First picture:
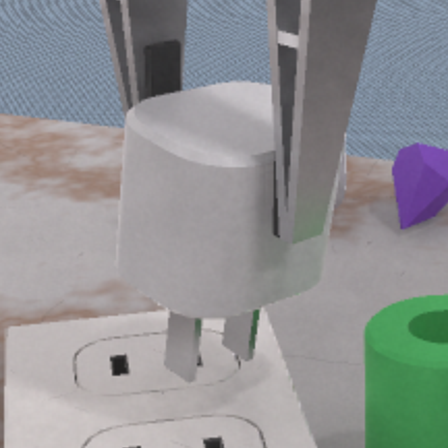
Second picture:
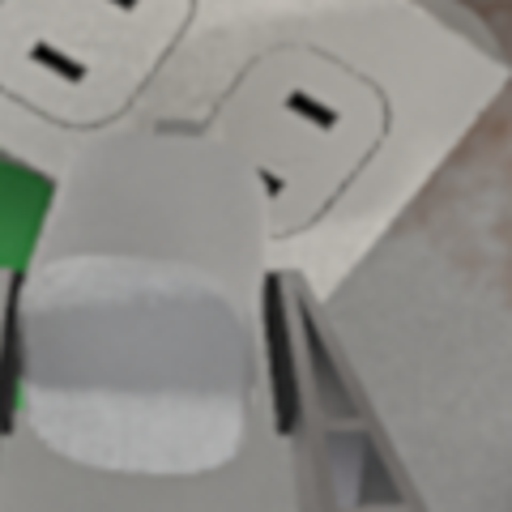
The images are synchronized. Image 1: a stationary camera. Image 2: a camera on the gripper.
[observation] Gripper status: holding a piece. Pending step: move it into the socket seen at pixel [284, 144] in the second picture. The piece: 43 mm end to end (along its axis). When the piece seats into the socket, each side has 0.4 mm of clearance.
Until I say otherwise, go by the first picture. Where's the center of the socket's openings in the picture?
(156, 361)
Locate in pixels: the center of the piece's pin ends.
(208, 364)
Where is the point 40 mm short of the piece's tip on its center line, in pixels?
(236, 136)
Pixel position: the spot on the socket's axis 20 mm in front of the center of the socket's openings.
(145, 254)
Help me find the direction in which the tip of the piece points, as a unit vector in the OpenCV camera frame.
[-0.12, 0.80, 0.59]
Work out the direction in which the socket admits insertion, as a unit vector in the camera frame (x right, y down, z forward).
[0.05, 0.85, 0.53]
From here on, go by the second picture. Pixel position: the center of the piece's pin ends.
(180, 163)
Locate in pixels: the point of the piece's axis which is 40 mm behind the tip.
(138, 360)
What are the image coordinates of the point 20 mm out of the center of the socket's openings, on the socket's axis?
(305, 220)
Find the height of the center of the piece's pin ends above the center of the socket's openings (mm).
4.4 mm
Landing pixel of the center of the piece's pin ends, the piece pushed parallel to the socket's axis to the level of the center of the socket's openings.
(179, 147)
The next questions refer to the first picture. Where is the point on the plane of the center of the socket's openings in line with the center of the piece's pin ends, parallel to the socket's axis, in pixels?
(210, 387)
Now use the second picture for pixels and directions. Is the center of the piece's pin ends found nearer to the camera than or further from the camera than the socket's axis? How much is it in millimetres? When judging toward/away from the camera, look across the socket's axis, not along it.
Nearer, 2.8 mm
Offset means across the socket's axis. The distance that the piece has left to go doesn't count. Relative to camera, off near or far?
Near
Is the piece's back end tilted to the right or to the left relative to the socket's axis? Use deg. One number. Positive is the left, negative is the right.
11
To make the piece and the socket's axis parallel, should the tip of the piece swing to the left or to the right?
Left
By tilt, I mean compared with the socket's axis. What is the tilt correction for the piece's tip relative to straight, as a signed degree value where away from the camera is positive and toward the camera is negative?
+2°
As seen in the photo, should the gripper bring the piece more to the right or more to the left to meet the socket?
It should bring it more to the right.
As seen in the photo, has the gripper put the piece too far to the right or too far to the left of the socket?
It has put it too far to the left.
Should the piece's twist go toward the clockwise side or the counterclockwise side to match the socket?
clockwise
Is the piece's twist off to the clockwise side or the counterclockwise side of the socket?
counterclockwise
